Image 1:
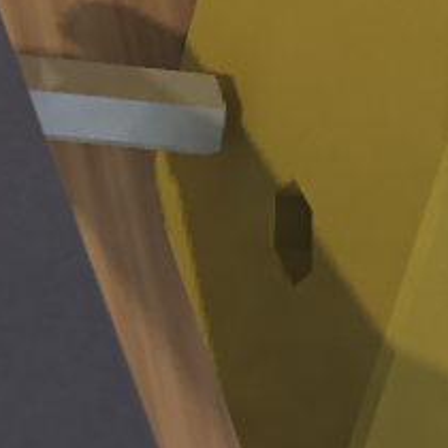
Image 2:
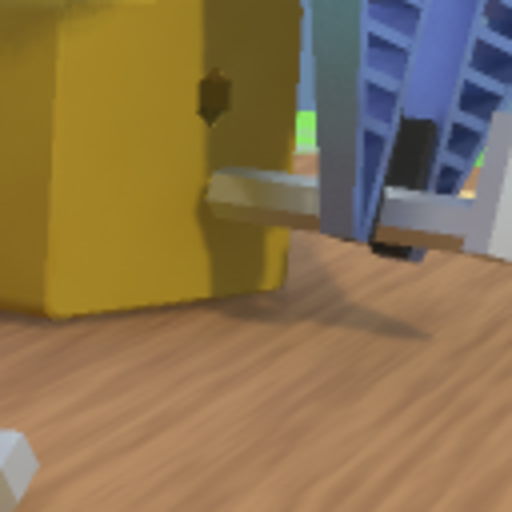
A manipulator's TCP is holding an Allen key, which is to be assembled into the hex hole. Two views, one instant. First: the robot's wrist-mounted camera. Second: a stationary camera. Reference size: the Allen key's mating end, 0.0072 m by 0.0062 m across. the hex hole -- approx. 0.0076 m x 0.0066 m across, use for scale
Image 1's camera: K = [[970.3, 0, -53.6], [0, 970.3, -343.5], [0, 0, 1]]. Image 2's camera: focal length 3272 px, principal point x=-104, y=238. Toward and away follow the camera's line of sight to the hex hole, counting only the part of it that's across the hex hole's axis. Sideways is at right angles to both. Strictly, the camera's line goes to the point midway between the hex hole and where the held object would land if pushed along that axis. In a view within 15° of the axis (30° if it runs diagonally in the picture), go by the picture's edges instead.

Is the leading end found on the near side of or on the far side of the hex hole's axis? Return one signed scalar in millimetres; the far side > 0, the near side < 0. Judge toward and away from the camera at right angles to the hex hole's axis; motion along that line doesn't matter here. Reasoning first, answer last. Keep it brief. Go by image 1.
Image 1: leading end at x=214, y=115, hex hole at x=290, y=230
Image 2: leading end at x=219, y=191, hex hole at x=214, y=97
Let g be the gap along the axis, d the offset away from image 1's camera, and s the offset downward in image 1
s ≈ -8.0 mm
In image 1 it looks 6.0 mm out along the axis: 0.9 g + 0.44 d + 0.02 s = 6.0
In image 2 it looks 12.4 mm across the axis (down is positive): 0.73 d - 0.68 s = 12.4
Solving: g = 2.2 mm, d = 9.5 mm
Final answer: 9.5
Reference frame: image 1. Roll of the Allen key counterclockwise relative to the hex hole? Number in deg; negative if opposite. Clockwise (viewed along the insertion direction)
-16
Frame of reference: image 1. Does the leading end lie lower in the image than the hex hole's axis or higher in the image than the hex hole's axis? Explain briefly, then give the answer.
Leading end at x=214, y=115, hex hole at x=290, y=230
Gap along the axis ≈ 2.2 mm
Pushed straight in, it lands at x=238, y=118
Its miss has a component of 105.0 px toward the top of the picture
Scale that way ≈ 13.18 px/mm
Offset = 105.0 / 13.18 = 8.0 mm
Final answer: higher
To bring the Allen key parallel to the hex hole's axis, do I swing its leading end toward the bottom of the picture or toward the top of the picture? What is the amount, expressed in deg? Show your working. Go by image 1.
Leading end at x=214, y=115
10 mm back along its center line: x=107, y=104
If it were straight, that would be at x=108, y=101
The difference has a component of 3.1 px toward the bottom of the picture
At about 12.09 px/mm, that's 3.1 / 12.09 = 0.3 mm
Its back end leans asin(0.3 / 10) = 2° that way, so its leading end points toward the top of the picture
Final answer: 2° down
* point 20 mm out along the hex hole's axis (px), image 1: x=44, y=200
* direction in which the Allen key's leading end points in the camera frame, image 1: [0.99, 0.13, 0.07]
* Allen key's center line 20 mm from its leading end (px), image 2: x=347, y=209
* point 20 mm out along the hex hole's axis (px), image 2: x=338, y=111
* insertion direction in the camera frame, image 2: [-0.73, -0.12, 0.67]
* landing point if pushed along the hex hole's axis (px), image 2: x=206, y=189
